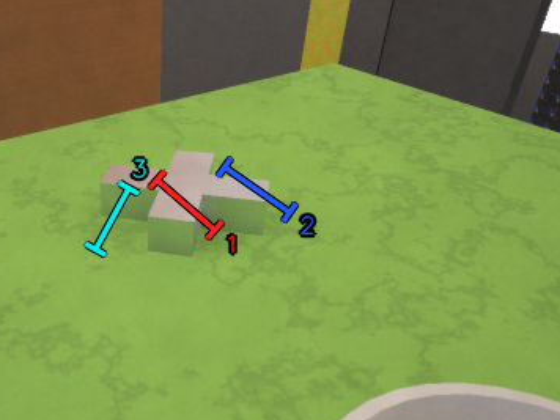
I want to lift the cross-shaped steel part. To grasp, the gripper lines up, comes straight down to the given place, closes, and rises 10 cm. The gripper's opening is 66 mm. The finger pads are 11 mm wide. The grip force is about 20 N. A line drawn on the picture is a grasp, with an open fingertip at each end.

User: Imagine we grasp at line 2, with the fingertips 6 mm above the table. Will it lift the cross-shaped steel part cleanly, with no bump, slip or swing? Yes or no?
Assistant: No
